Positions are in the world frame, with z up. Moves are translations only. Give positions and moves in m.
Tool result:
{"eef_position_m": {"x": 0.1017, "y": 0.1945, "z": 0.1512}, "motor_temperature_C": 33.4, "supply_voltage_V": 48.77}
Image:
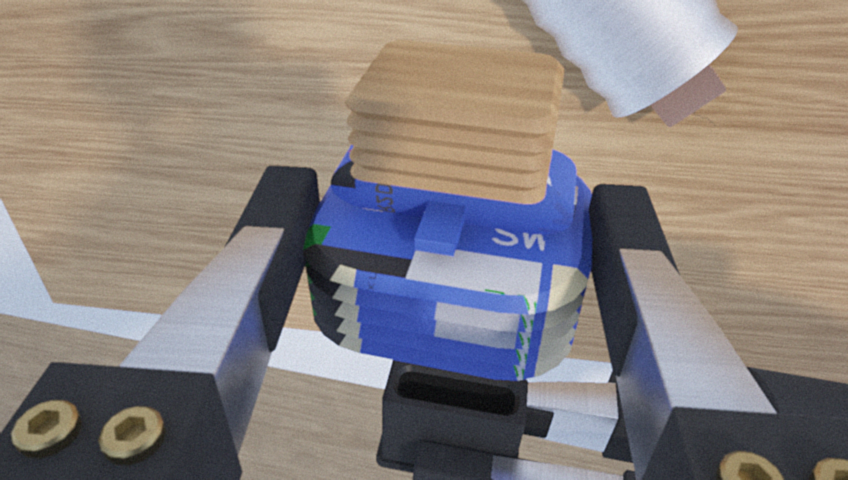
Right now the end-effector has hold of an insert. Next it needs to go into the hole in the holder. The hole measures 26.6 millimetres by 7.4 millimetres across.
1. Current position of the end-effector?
{"x": 0.1017, "y": 0.1945, "z": 0.1512}
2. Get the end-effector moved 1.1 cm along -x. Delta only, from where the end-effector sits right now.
{"x": -0.0110, "y": 0.0000, "z": 0.0000}
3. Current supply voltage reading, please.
48.77 V
